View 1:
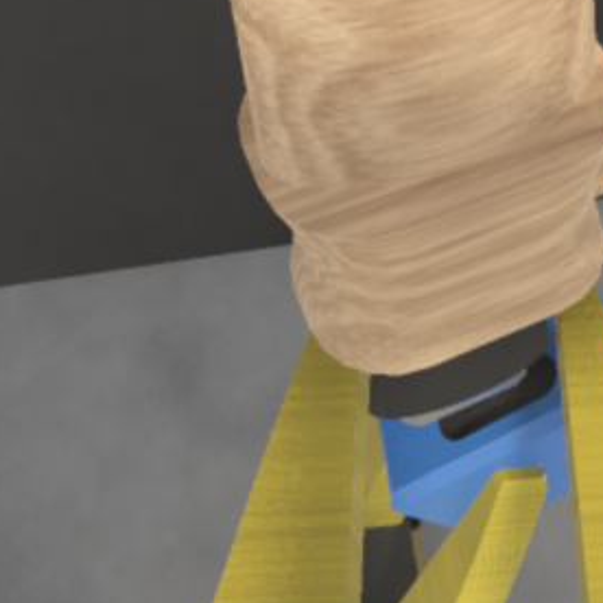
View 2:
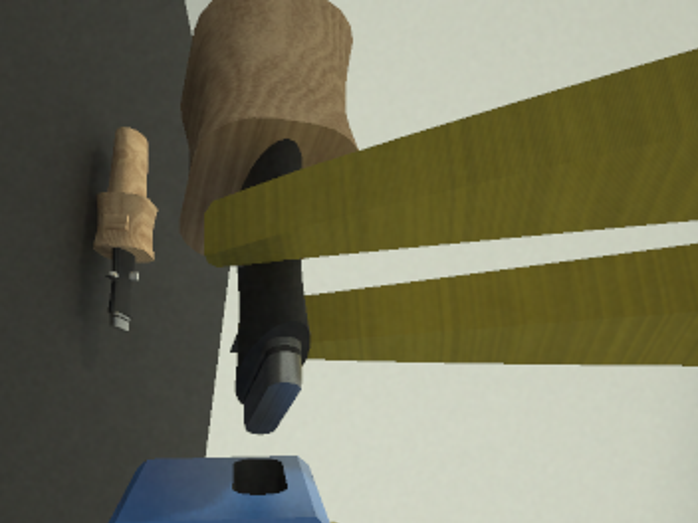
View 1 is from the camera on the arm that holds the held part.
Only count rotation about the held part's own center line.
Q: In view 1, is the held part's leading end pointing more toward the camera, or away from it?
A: Away
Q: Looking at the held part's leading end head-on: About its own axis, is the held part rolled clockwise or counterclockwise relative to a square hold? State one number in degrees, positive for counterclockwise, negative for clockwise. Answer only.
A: -23
